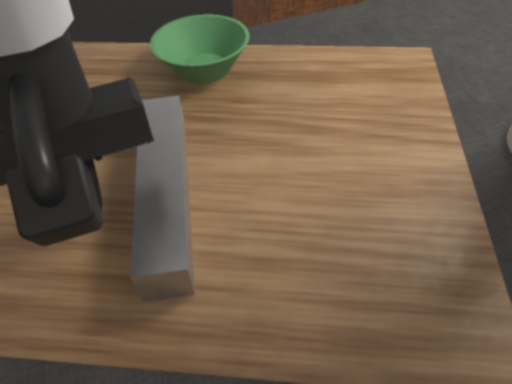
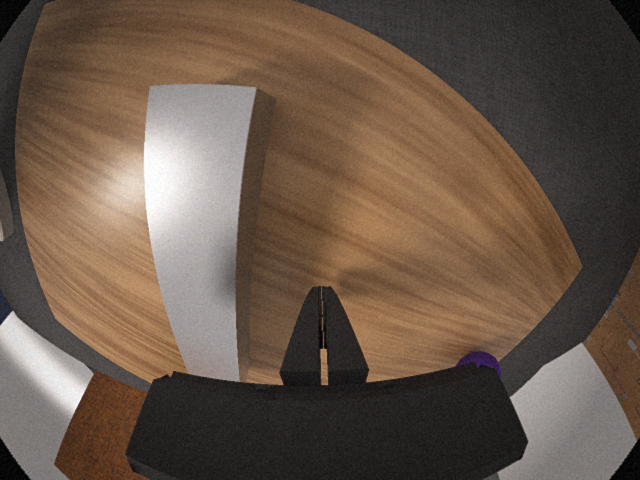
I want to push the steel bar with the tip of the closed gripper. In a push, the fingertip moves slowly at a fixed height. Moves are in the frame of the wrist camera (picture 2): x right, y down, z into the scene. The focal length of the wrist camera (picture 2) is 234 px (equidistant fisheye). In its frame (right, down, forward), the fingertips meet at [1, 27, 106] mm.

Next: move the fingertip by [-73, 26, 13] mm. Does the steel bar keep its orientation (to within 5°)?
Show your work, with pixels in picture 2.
The push goes from [321, 298] to [199, 330].
In picture 2, it goes mostly left.
The center of mass is at [210, 297]. Projected to the push's height, it's at [214, 289].
The push's line passes below the center of mass.
Pushing left, below the center of mass, turns it clockwise.
Answer: No.
